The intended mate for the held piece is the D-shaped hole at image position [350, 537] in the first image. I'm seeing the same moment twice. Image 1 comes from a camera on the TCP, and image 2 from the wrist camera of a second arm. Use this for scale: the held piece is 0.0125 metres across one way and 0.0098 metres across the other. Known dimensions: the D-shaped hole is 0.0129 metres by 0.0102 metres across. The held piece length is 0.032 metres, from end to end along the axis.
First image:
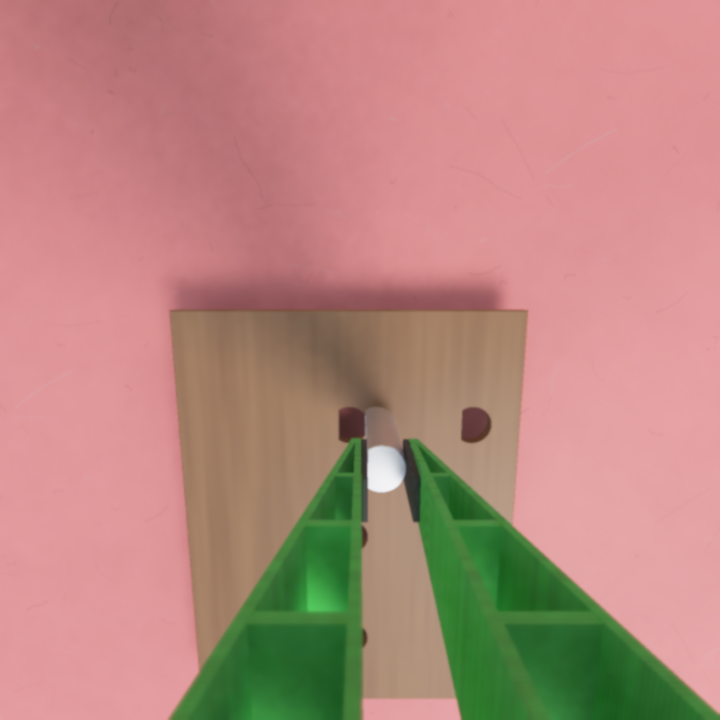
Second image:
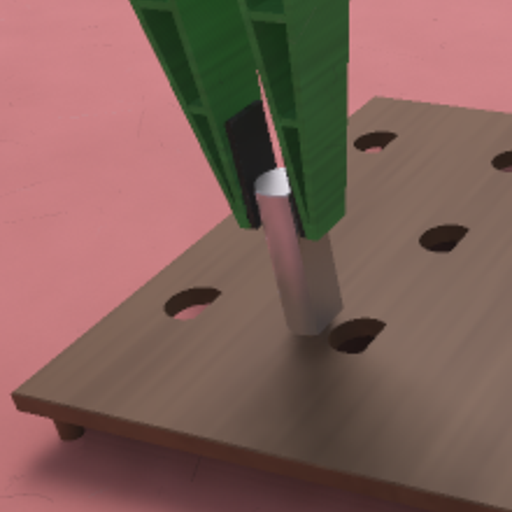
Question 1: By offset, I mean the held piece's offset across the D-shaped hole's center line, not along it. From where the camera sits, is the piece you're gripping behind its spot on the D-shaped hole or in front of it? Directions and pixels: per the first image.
In front

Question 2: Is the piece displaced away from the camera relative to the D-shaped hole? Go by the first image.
No

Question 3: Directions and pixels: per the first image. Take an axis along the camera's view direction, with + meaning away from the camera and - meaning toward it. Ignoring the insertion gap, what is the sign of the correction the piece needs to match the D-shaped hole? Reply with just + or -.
+

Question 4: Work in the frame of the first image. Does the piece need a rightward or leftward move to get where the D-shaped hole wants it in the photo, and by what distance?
Leftward, 9.5 mm

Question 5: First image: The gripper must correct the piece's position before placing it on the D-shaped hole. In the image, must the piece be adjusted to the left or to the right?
To the left

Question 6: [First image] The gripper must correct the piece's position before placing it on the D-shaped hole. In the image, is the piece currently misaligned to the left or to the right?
To the right
